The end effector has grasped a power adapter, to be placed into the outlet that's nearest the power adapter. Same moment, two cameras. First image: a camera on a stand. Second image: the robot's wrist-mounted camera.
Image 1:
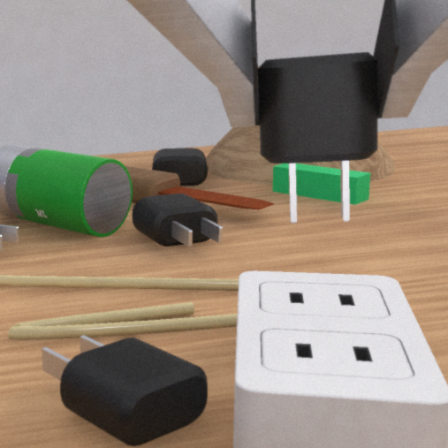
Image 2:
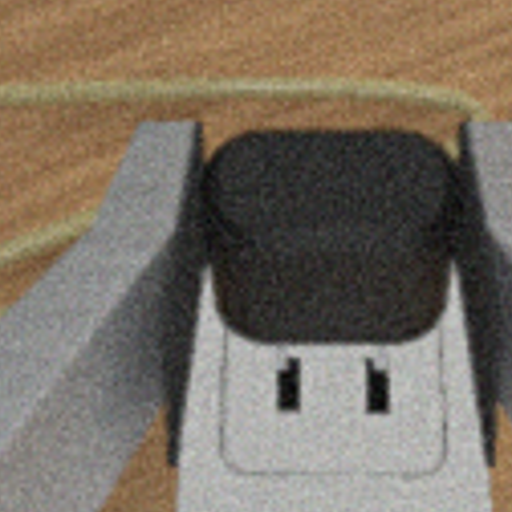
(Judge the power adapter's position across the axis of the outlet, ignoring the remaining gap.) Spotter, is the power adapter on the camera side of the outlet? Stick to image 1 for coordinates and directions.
Yes

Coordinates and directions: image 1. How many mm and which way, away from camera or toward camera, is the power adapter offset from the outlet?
2.9 mm toward the camera.

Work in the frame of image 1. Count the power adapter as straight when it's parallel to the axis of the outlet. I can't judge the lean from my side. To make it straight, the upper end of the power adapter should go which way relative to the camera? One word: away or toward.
toward

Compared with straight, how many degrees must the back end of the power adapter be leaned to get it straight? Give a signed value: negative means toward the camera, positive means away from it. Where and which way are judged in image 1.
-4°

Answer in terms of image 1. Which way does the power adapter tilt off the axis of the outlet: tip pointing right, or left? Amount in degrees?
4 deg right

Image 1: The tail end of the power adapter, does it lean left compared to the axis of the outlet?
yes

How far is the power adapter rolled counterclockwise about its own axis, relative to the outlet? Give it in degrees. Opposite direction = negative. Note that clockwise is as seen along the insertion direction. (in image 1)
-1
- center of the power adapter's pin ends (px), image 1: x=319, y=220
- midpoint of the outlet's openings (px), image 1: x=321, y=298
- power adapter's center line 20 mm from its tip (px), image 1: x=317, y=142
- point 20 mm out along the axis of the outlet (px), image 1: x=325, y=226
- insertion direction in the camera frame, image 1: [0.04, 0.96, 0.27]
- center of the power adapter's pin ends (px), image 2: x=330, y=348
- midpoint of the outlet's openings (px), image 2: x=333, y=384
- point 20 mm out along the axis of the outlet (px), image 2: x=342, y=334
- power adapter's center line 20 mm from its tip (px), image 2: x=330, y=275
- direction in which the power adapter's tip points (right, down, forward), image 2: [0.00, 0.62, 0.78]
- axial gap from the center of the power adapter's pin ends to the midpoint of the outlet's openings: 0.0224 m
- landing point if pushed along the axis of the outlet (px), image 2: x=321, y=403
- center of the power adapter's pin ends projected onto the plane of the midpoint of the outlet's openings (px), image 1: x=315, y=302
